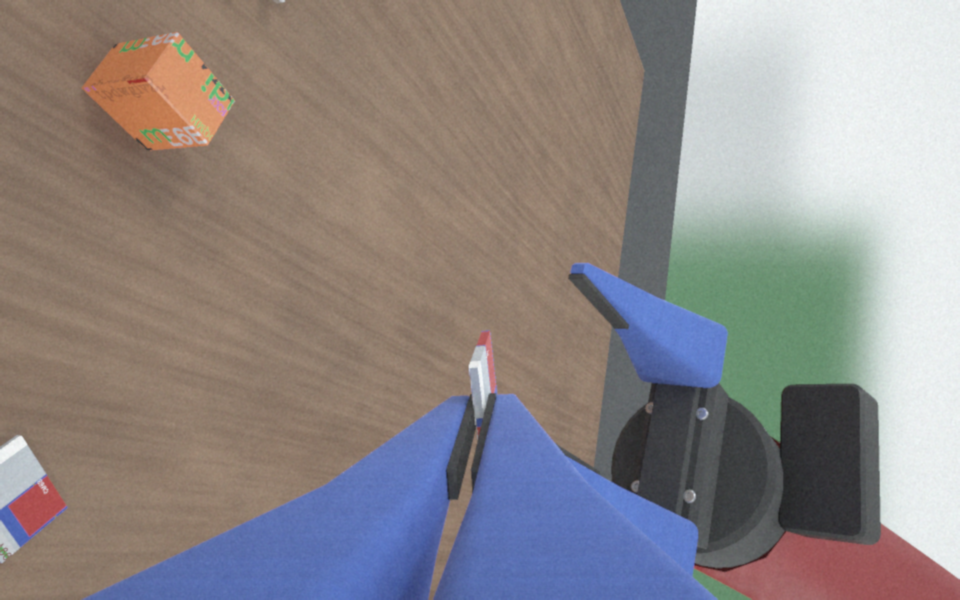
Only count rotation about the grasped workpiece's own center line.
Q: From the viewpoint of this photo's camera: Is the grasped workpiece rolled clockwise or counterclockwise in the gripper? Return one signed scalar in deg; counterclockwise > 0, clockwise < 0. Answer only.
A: +3
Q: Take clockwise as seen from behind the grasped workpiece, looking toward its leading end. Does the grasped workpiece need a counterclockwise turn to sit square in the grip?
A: No
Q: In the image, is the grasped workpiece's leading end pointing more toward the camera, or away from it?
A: Away
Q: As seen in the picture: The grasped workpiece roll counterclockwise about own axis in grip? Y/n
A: Yes
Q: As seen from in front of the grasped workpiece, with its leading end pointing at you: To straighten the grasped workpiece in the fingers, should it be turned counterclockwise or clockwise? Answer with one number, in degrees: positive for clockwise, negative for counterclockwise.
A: -3
